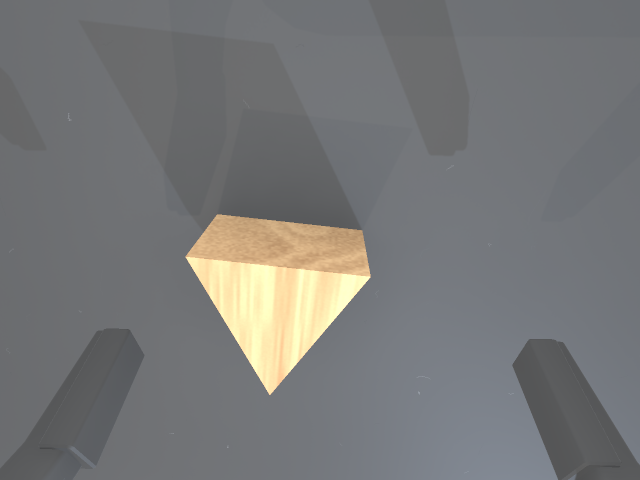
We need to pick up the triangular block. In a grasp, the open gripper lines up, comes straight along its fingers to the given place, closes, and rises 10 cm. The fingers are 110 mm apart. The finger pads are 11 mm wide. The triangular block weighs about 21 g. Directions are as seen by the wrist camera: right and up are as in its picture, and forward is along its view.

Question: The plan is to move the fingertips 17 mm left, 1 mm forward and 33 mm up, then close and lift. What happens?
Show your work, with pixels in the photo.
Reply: Open fingertips: (84, 229) and (458, 236)
Their height above the table: 17 mm
Way in: clear.
The fingers overlap it by 15 mm from their tips.
Width at the pads: 48 mm
Once gripped, the pads press on it head-on.
Weight: about 21 g
Center of mass: (281, 286)
The pads can hold that.
Answer: It's held firmly, and lifts cleanly.

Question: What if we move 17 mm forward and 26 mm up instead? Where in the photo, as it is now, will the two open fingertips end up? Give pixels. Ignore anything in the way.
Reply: (162, 253) and (491, 259)
